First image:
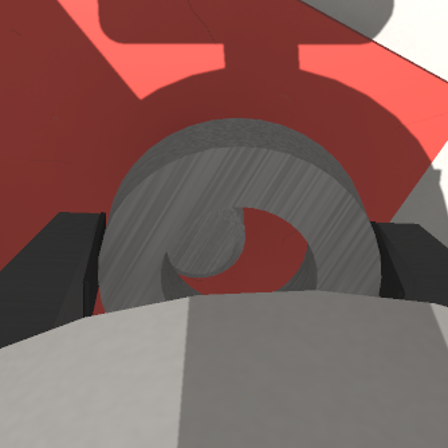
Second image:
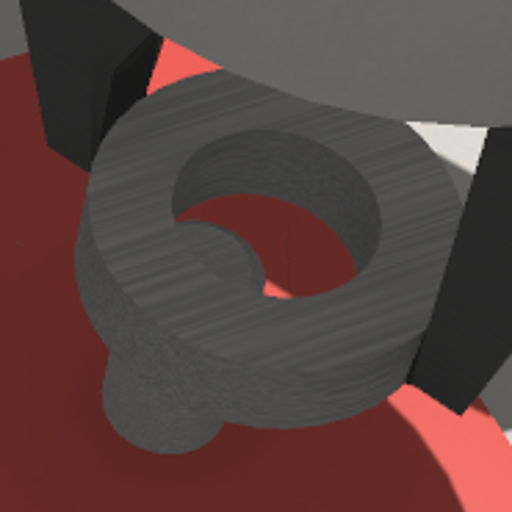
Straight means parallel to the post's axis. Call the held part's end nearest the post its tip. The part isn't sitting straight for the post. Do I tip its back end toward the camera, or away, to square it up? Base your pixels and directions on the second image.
Toward

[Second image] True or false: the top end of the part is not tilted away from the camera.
False

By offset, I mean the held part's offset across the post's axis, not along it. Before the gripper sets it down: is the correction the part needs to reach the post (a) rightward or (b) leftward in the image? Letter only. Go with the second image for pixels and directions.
b

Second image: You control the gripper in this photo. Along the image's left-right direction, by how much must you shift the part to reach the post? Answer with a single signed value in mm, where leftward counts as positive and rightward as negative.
+6.9 mm

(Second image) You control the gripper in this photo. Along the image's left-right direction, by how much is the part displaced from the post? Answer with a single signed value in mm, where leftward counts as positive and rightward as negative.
-6.9 mm
